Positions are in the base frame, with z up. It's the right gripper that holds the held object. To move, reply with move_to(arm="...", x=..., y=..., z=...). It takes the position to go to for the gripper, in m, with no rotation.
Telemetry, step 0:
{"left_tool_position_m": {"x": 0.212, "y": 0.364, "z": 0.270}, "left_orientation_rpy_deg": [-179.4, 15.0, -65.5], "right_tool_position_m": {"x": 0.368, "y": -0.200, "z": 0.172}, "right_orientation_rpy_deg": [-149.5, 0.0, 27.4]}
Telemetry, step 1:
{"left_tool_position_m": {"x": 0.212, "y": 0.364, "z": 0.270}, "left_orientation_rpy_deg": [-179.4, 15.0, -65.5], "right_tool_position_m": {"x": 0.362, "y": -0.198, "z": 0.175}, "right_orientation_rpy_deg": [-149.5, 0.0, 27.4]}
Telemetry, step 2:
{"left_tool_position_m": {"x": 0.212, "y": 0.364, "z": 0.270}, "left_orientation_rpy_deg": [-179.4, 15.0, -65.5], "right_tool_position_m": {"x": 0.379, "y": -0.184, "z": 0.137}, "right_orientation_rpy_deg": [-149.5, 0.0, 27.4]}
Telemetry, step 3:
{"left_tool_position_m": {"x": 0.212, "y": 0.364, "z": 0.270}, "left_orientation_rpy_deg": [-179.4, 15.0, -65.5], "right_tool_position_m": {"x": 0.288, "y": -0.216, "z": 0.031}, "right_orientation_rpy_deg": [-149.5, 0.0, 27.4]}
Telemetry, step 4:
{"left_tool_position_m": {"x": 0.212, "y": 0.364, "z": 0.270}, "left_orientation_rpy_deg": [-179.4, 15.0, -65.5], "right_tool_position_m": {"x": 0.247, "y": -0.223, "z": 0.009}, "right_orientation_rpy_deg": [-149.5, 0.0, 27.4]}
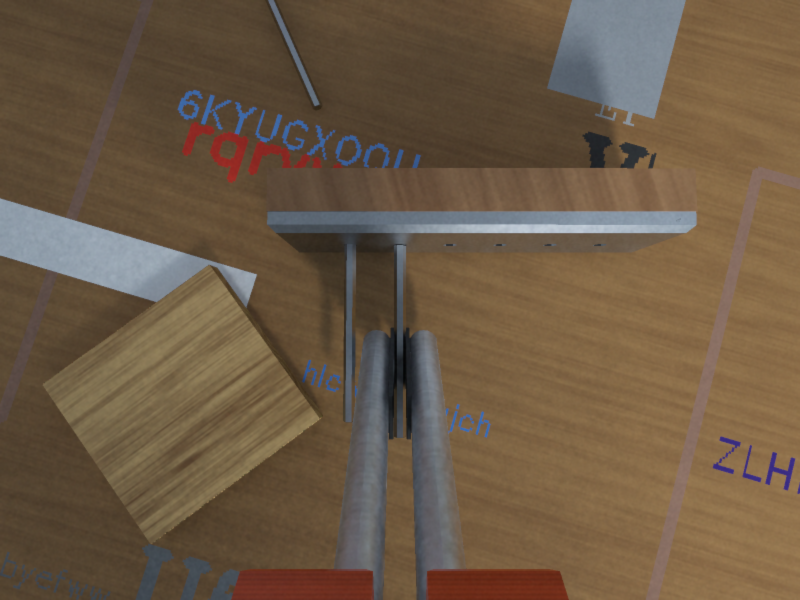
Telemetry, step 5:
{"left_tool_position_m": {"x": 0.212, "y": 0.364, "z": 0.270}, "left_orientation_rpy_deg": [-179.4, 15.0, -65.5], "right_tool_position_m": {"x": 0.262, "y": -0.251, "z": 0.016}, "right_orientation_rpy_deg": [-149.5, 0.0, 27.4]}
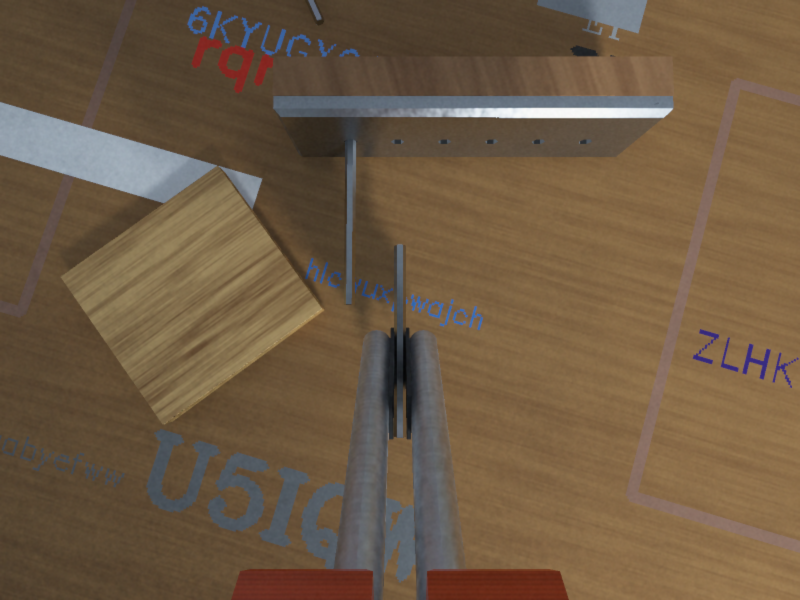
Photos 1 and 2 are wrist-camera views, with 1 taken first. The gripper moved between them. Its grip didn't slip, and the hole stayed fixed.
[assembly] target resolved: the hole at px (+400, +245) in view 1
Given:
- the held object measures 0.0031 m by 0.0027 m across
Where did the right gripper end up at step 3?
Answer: {"x": 0.288, "y": -0.216, "z": 0.031}
